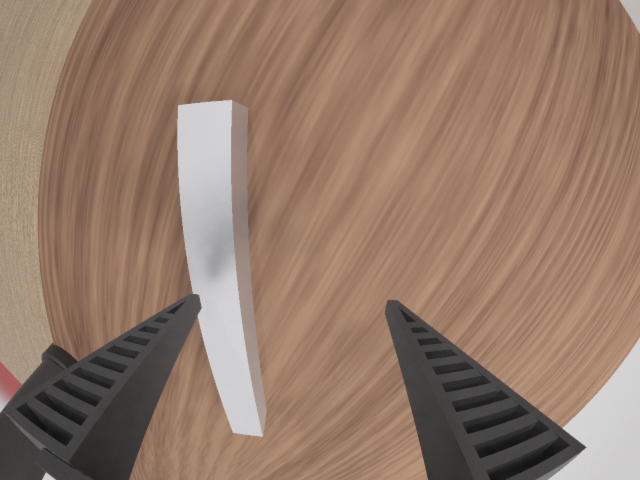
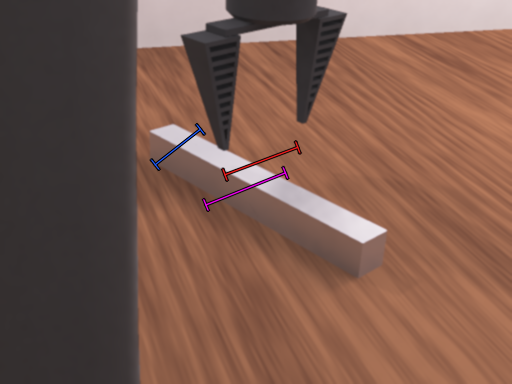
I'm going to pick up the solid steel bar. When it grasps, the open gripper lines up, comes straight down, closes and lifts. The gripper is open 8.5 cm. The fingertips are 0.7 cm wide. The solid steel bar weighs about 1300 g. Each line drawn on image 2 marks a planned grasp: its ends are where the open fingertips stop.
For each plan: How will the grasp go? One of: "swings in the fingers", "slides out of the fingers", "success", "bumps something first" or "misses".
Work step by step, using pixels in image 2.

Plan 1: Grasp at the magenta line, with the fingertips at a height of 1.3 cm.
Open fingertips: [205, 204] and [285, 172]
Way in: clear.
The fingers overlap it by 1.4 cm from their tips.
Width at the pads: 2.5 cm
Once gripped, the pads press on it head-on.
Weight: about 1300 g
Center of mass: [252, 190], 0.7 cm horizontally from the middle of where it's gripped
The pads can hold that.
Answer: success
